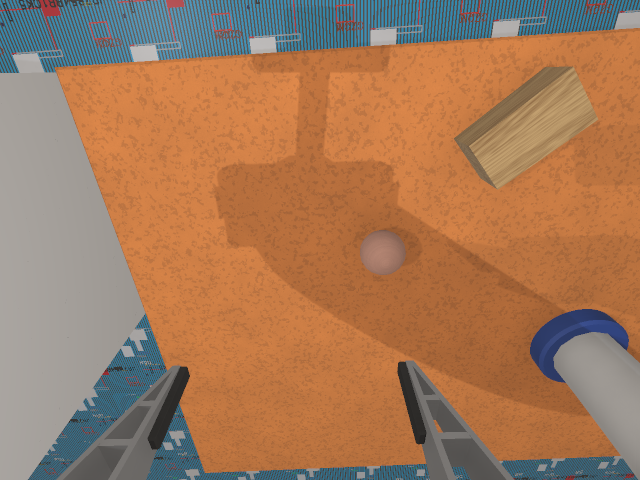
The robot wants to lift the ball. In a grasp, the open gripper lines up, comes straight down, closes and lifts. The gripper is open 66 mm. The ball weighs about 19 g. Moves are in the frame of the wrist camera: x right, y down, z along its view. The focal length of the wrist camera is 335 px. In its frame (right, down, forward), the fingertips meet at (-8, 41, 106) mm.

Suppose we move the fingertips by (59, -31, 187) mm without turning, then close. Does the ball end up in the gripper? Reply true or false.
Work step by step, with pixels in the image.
Open fingertips: (340, 251) and (415, 249)
Their height above the table: 20 mm
Way in: clear.
The fingers overlap it by 19 mm from their tips.
Width at the pads: 39 mm
Once gripped, the pads press on it about 5° from head-on.
Weight: about 19 g
Center of mass: (382, 252), 2 mm horizontally from the middle of where it's gripped
The pads can hold that.
Answer: true

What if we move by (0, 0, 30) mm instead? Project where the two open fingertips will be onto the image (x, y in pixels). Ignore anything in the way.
(217, 342) and (380, 338)

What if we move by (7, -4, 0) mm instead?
(211, 358) and (419, 353)

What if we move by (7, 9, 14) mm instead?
(223, 379) and (408, 375)

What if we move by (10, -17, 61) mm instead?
(257, 288) and (389, 285)
